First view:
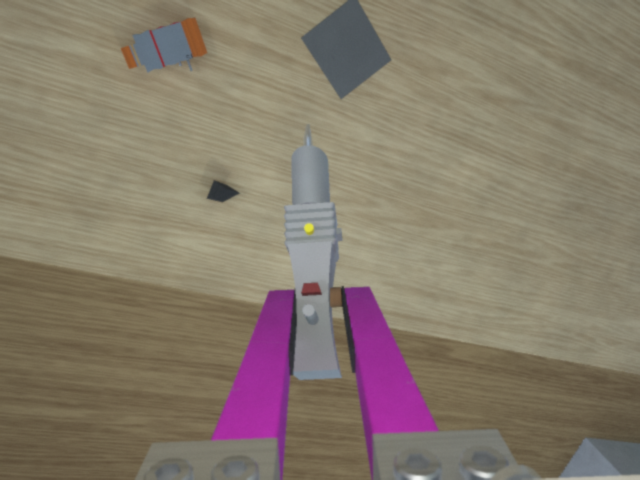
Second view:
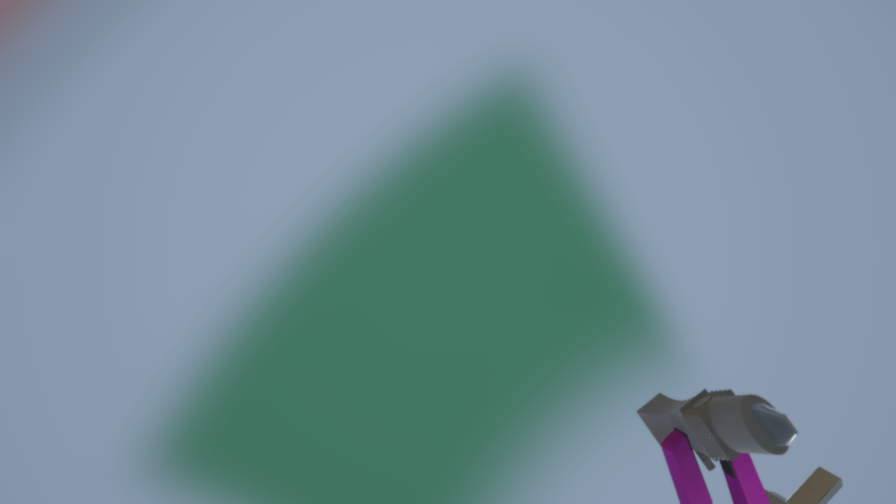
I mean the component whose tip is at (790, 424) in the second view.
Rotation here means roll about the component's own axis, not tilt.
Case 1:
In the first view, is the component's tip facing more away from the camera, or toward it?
Away
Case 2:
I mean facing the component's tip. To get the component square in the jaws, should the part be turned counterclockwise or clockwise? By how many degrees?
Counterclockwise, 4°
